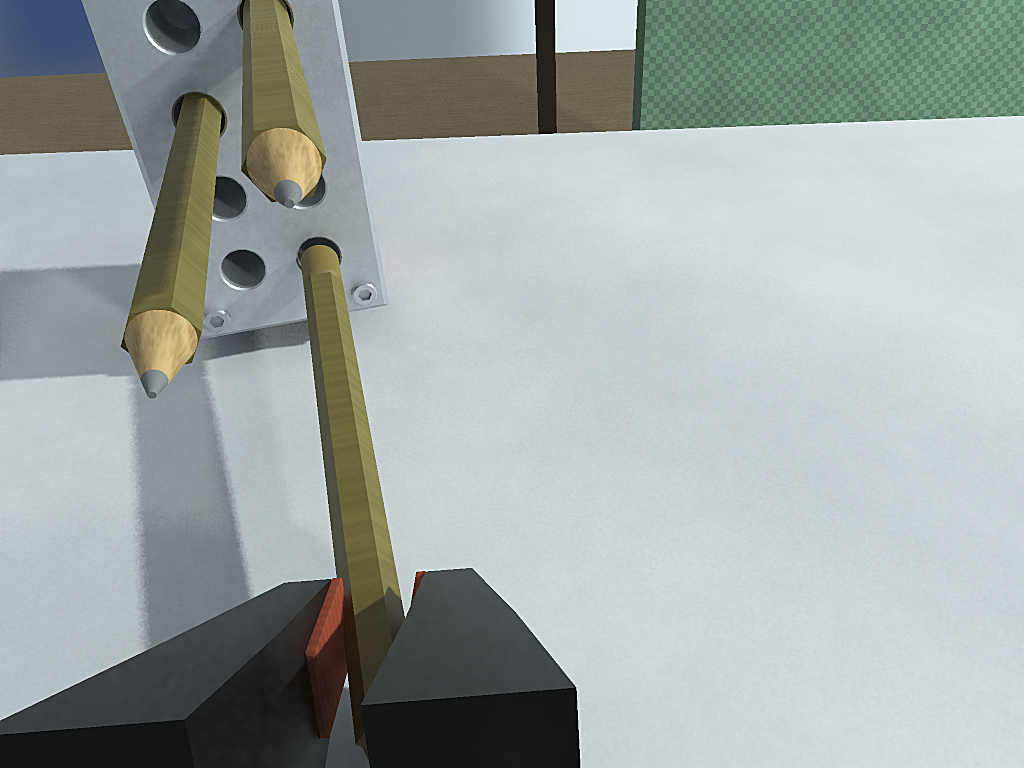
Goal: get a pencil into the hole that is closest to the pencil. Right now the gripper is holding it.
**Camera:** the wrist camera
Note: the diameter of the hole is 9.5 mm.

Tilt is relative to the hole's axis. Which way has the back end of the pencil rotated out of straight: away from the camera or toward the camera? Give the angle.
Away from the camera, 5°
